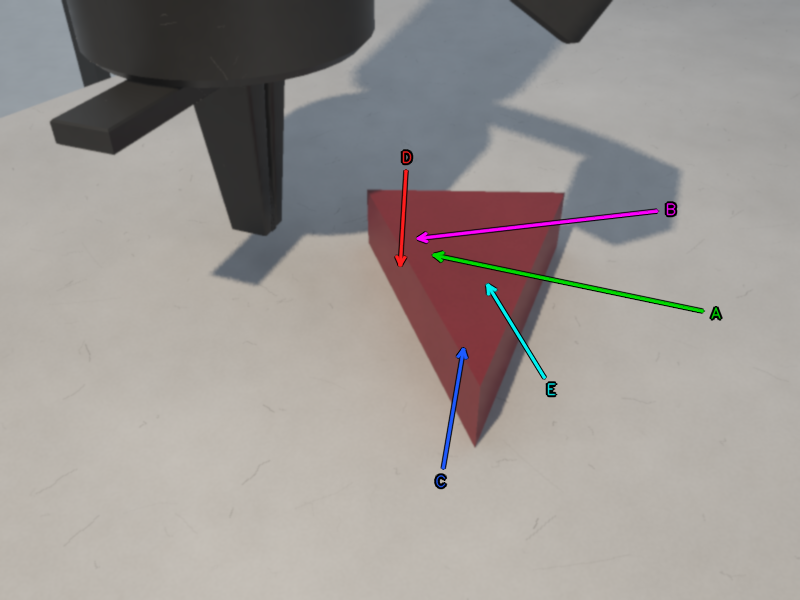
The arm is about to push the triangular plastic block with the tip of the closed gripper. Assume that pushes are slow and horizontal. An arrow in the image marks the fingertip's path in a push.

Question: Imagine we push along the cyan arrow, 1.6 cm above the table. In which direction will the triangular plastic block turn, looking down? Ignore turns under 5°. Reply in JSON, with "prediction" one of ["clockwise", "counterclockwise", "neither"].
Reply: {"prediction": "clockwise"}

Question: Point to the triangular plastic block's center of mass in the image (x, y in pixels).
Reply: (467, 270)
